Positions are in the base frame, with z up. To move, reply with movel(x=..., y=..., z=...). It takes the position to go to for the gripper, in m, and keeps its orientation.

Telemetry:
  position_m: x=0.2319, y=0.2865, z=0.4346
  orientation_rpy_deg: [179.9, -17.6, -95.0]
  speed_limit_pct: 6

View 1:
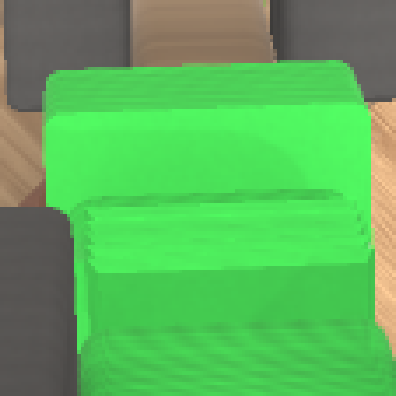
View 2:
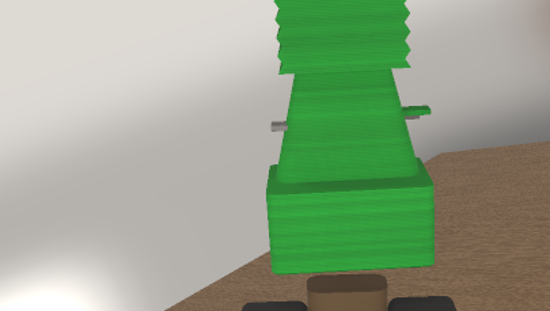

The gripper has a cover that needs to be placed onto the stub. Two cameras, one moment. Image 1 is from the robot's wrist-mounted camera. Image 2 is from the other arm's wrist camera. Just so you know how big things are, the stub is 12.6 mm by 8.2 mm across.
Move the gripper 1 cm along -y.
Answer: movel(x=0.2319, y=0.2765, z=0.4346)
